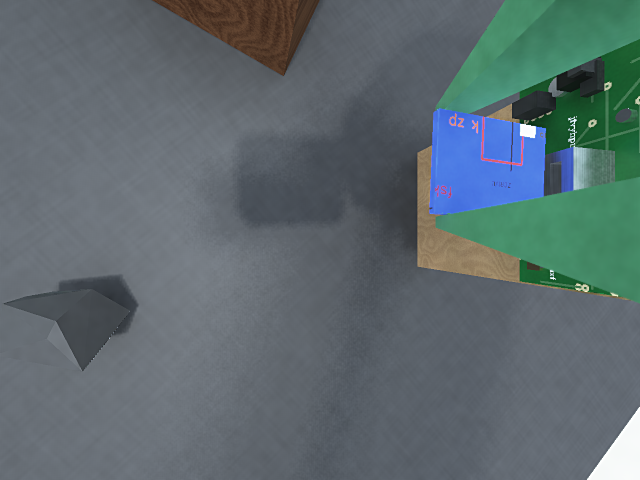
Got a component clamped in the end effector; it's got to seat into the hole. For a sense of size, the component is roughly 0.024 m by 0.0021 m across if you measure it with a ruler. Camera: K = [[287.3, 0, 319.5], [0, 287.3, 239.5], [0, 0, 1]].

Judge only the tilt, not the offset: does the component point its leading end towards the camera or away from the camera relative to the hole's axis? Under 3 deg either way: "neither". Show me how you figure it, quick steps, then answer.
If it were straight, the component would be seen about 40° from end-on
It's seen about 40° from end-on
Its rear end leans 40 - 40 = 0°
So: neither
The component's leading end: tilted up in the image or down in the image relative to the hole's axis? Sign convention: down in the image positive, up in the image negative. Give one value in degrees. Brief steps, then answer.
Leading end at (540, 176)
30 mm back along its center line: (441, 162)
If it were straight, that would be at (439, 169)
The difference has a component of 6.8 px up in the image
At about 4.43 px/mm, that's 6.8 / 4.43 = 1.5 mm
Its rear end leans asin(1.5 / 30) = 3° that way, so its leading end points down in the image
So: 3
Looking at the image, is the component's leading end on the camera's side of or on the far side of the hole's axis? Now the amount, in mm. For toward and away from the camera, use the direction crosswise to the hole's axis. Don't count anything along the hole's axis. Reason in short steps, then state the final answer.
Leading end at (540, 176), hole at (555, 210)
Gap along the axis ≈ 3.1 mm
Pushed straight in, it lands at (550, 176)
Its miss has a component of 12.5 px away from the camera
Scale that way ≈ 3.86 px/mm
Offset = 12.5 / 3.86 = 3.2 mm
So: 3.2 mm to the far side
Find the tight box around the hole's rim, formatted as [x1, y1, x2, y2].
[550, 160, 561, 259]
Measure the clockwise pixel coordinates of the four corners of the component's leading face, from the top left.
(538, 131), (546, 128), (542, 221), (534, 222)
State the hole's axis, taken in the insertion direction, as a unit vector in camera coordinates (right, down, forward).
[0.97, 0.00, 0.23]
